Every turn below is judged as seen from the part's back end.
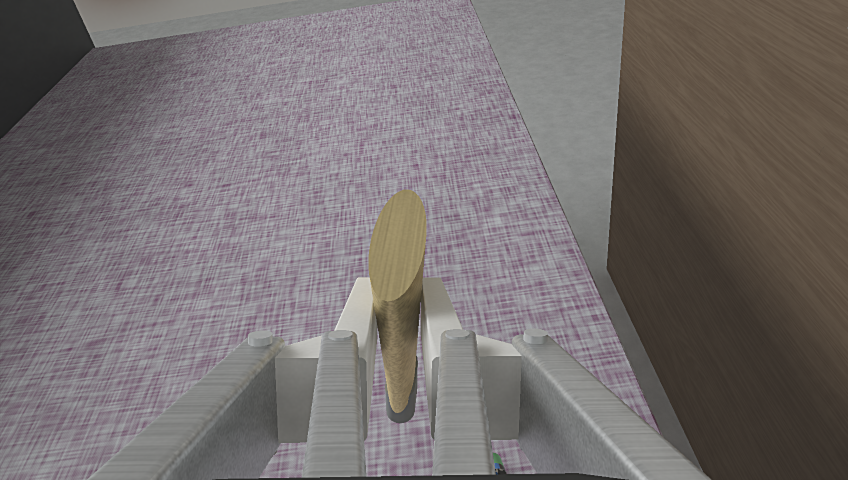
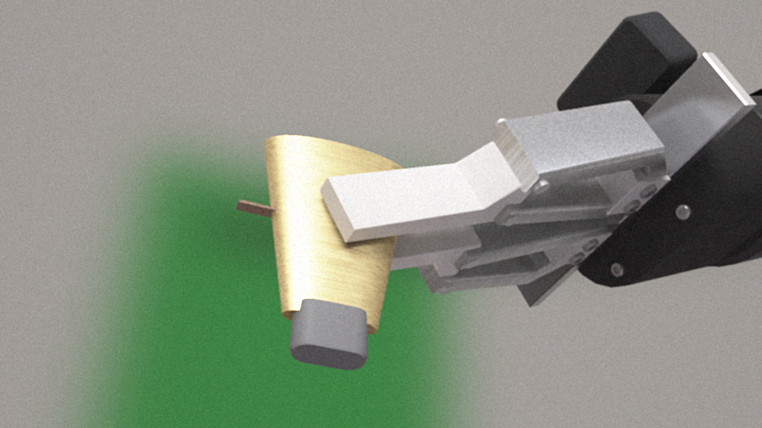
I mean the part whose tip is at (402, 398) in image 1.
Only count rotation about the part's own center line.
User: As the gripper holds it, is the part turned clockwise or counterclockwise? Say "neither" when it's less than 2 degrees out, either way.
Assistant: Clockwise
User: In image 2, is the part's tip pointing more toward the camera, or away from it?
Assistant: Toward
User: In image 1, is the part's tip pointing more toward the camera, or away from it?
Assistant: Away
